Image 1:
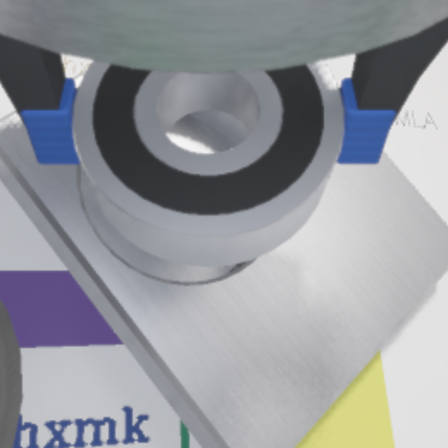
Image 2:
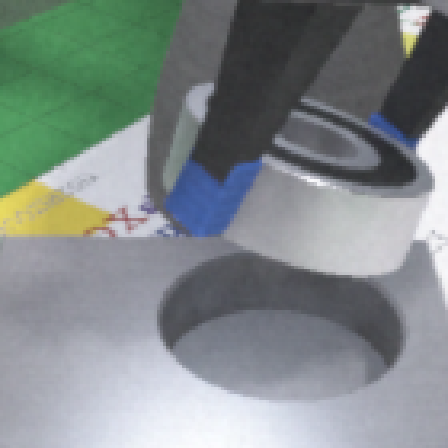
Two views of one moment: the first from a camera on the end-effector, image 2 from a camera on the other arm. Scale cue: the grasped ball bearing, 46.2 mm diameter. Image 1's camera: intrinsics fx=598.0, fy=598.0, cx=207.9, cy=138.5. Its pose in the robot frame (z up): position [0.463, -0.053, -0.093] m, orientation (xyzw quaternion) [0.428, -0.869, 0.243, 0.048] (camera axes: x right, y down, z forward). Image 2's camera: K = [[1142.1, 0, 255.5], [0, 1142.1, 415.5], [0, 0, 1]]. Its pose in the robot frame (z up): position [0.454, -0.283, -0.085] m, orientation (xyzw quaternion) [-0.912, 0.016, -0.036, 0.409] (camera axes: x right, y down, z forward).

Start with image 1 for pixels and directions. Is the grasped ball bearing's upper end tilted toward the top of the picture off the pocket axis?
yes
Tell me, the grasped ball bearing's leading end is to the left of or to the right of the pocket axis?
left
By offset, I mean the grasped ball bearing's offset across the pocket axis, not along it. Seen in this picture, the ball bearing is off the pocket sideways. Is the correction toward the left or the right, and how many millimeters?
Toward the right, 1.5 mm
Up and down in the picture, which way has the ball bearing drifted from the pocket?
Down
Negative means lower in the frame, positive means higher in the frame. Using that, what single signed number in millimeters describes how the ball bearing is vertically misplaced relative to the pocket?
-2.2 mm
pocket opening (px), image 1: [185, 176]
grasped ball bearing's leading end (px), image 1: [208, 148]
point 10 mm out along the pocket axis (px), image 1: [197, 161]
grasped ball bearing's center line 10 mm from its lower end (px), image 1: [208, 121]
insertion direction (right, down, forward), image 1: [-0.29, 0.38, 0.88]
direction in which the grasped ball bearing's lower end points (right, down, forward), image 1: [0.00, 0.49, 0.87]
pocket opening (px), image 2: [282, 319]
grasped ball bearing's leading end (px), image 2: [285, 212]
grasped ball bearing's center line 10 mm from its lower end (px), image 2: [304, 161]
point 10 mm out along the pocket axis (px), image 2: [286, 276]
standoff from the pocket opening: 22.3 mm
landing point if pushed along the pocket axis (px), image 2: [277, 311]
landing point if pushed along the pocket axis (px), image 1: [179, 185]
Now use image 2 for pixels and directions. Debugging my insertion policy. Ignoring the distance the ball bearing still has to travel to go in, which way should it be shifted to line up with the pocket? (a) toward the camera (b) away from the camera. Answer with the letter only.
a
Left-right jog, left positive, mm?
-1.0 mm
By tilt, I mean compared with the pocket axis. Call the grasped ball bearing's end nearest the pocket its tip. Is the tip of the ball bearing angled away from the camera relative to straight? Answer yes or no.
no
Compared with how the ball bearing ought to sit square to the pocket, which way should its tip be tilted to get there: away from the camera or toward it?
Away from the camera
